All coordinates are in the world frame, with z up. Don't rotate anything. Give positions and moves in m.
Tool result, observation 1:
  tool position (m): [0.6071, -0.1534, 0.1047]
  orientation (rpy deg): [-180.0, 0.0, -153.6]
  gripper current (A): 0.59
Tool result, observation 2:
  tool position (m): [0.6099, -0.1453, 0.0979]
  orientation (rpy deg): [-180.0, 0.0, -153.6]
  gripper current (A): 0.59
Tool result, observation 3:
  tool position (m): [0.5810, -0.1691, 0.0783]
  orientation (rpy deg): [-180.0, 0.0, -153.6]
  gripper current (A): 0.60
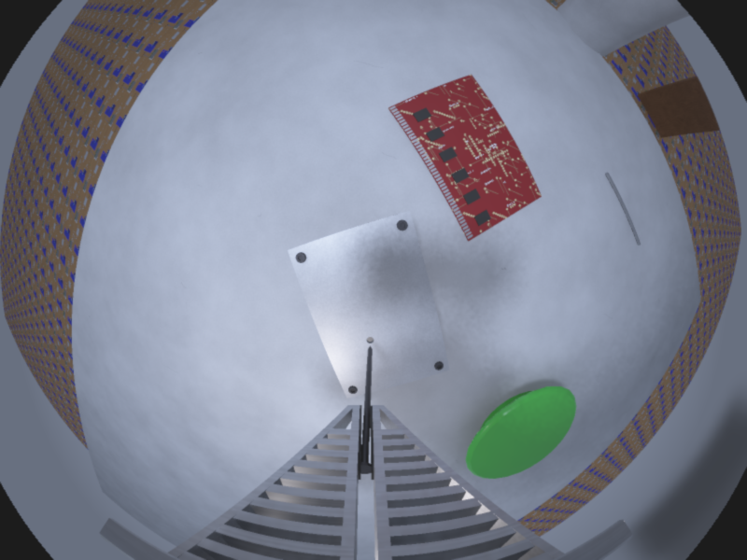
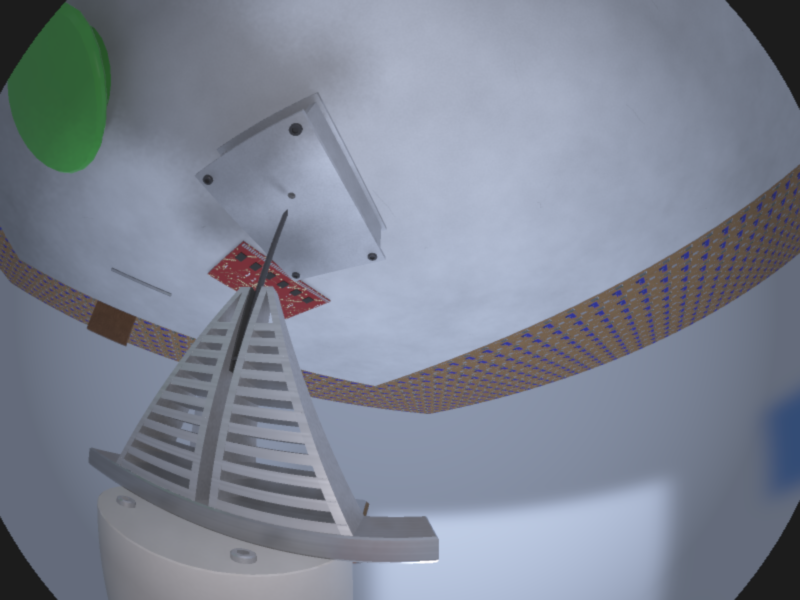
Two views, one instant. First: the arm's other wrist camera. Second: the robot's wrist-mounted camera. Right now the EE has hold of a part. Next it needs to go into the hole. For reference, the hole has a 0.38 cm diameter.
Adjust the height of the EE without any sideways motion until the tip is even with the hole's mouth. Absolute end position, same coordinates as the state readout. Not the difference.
[0.5810, -0.1691, 0.0698]
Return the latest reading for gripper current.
0.60 A
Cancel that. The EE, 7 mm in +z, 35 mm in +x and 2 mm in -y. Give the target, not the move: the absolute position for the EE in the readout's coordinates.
[0.6160, -0.1711, 0.0853]
